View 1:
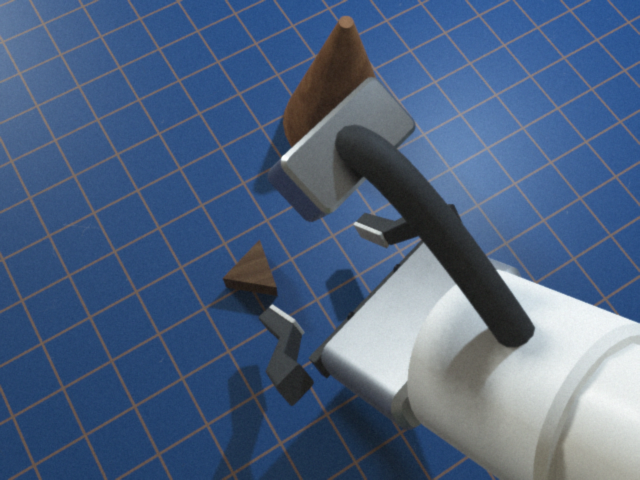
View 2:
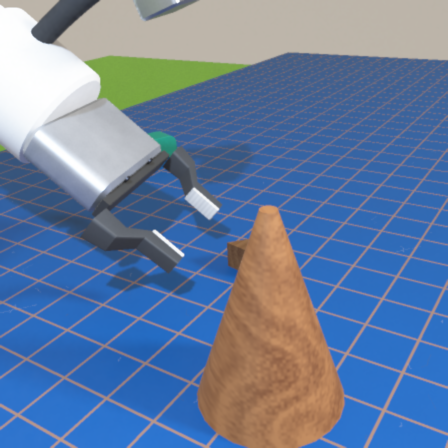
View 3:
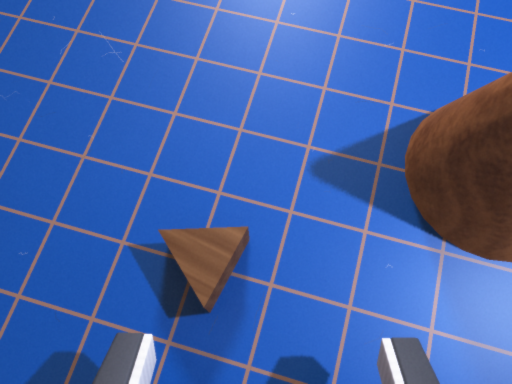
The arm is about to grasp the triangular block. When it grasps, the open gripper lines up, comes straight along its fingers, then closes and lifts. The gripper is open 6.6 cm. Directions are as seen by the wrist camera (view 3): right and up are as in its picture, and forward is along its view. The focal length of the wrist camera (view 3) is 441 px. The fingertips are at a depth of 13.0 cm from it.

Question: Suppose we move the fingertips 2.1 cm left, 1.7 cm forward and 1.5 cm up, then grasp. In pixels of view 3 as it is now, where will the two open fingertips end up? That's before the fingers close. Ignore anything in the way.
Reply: (104, 284) and (301, 287)

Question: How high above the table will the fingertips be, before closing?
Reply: 2.3 cm

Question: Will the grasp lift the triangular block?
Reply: No.
